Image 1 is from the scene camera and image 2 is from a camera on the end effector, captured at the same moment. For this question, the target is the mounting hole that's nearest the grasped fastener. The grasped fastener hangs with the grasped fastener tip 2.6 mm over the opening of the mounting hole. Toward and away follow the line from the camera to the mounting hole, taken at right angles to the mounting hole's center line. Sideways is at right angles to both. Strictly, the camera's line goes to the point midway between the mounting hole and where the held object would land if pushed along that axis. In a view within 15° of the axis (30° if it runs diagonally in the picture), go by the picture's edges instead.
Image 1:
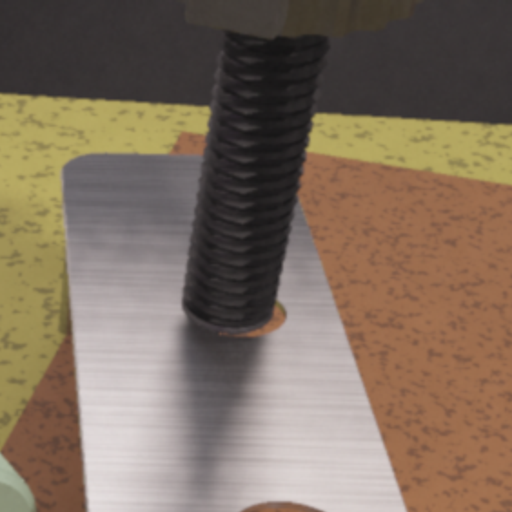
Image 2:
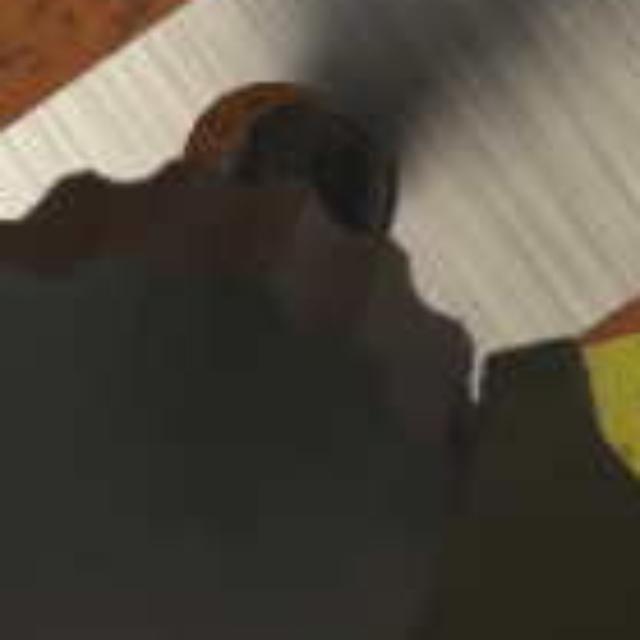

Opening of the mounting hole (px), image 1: x=235, y=309
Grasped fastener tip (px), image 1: x=226, y=309
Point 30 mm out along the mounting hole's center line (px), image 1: x=257, y=179
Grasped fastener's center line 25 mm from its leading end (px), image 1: x=245, y=204
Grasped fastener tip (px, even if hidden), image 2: x=313, y=181
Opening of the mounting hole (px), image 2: x=273, y=174
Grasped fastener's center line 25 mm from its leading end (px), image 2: x=277, y=261
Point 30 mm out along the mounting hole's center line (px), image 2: x=206, y=281
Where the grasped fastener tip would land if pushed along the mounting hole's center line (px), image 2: x=318, y=173
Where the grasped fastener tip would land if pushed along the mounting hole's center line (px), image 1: x=224, y=319
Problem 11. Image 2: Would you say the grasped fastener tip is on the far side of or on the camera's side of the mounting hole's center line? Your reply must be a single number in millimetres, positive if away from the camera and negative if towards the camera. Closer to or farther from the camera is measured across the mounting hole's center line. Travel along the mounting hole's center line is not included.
-3
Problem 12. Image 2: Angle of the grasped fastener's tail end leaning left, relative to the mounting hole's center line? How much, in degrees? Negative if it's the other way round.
-1
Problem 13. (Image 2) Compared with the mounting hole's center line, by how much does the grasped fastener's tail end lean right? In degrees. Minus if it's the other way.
1
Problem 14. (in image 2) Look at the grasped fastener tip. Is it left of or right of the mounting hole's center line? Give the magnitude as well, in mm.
4 mm right
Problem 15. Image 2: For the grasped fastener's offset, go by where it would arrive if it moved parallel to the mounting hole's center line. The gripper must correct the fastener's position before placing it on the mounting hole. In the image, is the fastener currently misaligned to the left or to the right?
To the right
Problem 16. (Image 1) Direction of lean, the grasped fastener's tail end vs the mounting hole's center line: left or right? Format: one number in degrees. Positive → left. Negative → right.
-1
